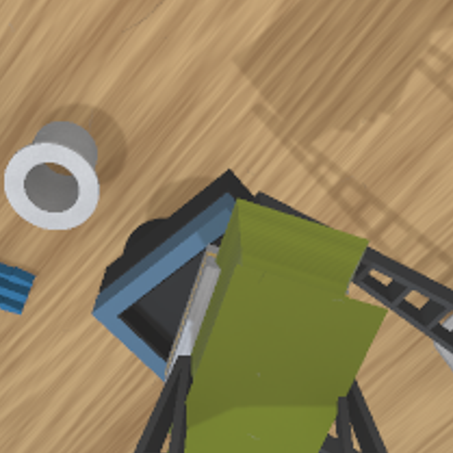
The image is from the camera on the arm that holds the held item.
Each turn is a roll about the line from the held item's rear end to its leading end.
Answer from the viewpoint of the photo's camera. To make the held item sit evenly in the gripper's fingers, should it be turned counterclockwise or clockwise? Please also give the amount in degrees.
19° counterclockwise

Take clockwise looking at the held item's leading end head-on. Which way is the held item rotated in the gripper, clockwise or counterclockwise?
Counterclockwise

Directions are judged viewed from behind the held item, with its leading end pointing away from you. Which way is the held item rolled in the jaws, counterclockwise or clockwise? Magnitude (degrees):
19° clockwise

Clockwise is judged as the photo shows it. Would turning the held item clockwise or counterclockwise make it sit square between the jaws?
Counterclockwise
